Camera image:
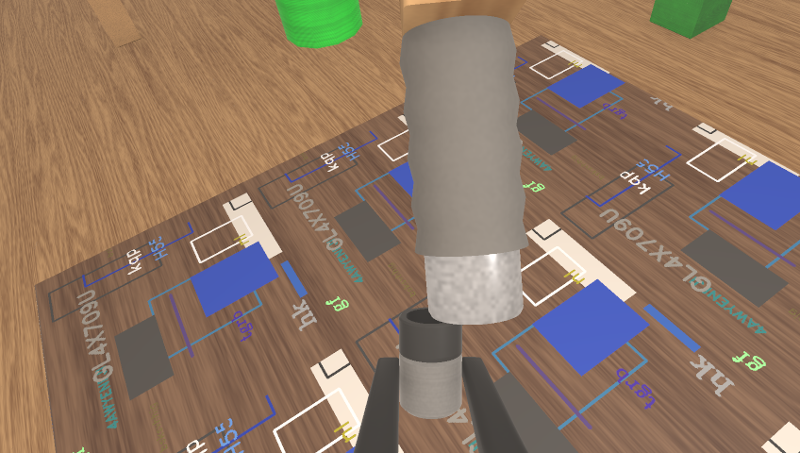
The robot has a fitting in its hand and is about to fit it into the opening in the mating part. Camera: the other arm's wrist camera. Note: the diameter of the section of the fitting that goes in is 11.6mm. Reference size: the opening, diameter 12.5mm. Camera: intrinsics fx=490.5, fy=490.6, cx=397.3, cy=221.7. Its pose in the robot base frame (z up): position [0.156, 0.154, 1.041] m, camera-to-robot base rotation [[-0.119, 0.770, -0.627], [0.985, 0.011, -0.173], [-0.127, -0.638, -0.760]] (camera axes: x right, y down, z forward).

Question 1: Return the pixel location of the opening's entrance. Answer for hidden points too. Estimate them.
[430, 315]
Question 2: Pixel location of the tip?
[475, 311]
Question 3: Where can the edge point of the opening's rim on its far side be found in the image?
[431, 308]
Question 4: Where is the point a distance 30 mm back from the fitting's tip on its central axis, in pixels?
[457, 65]
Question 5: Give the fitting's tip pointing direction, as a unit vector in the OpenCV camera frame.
[0.08, 0.99, 0.07]
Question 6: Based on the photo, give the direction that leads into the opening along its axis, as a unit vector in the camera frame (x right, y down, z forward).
[0.01, 0.99, 0.12]
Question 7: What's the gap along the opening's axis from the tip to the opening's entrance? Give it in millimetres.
20.2 mm
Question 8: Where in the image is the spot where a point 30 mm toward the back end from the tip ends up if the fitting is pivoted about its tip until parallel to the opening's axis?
[477, 62]
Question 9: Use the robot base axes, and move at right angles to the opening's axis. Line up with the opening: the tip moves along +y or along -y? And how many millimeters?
-y, 12.3 mm
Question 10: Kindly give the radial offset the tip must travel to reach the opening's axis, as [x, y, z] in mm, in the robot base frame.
[-44.1, -12.3, -41.9]
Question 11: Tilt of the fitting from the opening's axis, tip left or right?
Right
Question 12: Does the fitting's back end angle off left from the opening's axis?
Yes
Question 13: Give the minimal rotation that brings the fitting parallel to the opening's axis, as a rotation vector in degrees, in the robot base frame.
[-3, 2, -3]
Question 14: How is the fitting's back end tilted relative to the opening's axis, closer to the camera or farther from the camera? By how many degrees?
Farther, 2.1°
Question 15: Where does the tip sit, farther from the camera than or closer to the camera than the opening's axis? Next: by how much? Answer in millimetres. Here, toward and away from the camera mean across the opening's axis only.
Closer, 61.6 mm
